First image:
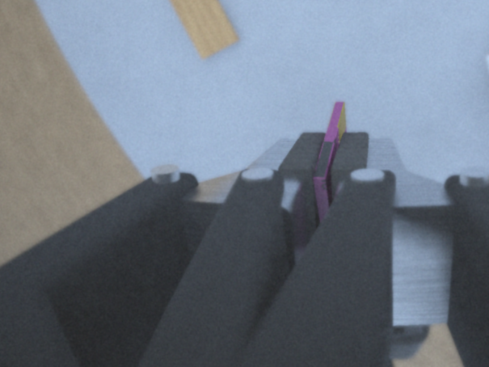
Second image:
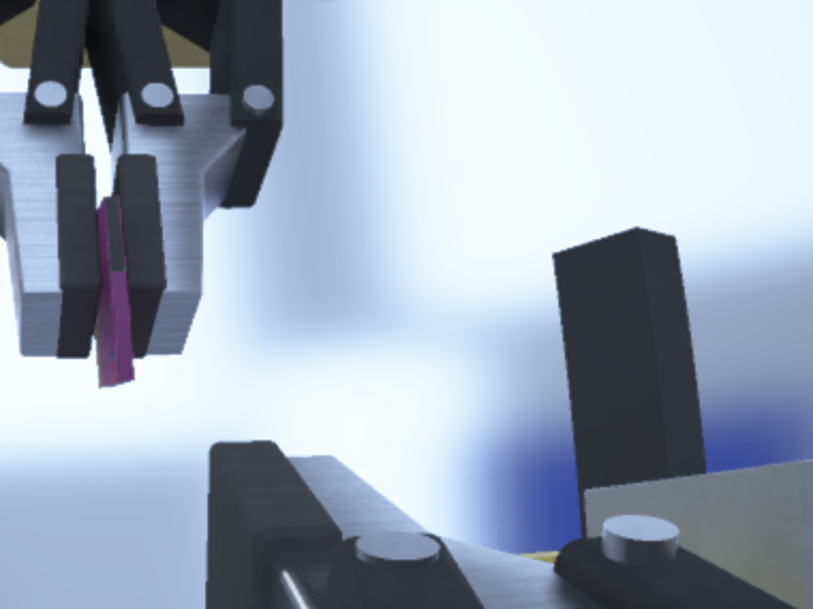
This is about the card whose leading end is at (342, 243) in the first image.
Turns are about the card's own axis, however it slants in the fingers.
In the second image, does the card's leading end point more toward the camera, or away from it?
toward
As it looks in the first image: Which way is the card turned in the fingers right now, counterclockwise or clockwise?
clockwise
